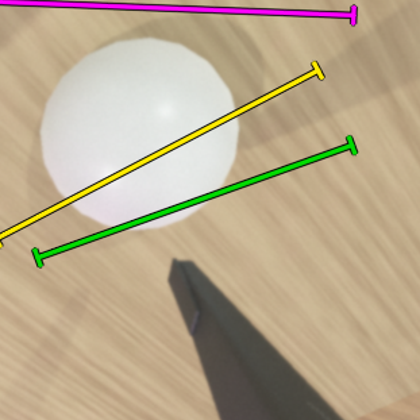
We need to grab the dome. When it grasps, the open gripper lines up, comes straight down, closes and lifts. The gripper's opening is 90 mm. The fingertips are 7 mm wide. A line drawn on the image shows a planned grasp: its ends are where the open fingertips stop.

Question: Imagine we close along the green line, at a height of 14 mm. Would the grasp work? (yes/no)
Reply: no
